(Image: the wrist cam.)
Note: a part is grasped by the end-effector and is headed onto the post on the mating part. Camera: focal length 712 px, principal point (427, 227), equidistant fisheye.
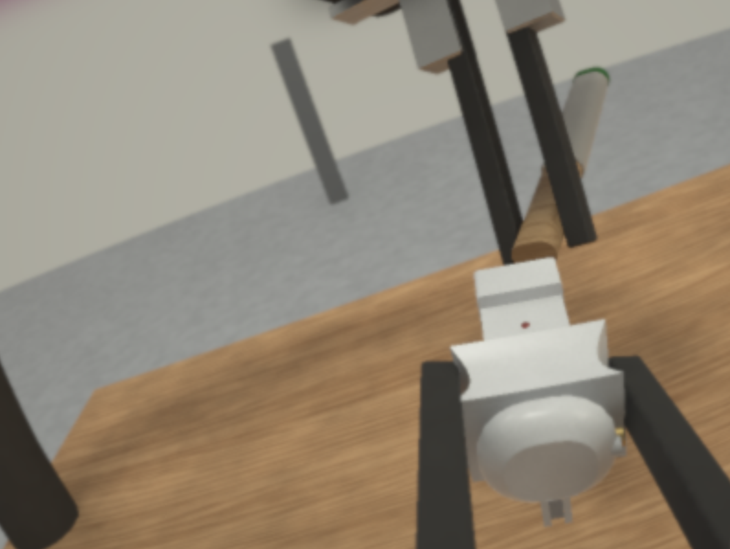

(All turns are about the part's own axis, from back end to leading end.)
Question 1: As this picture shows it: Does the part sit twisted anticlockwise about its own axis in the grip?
yes
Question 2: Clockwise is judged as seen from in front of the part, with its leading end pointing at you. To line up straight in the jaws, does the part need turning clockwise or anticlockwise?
anticlockwise
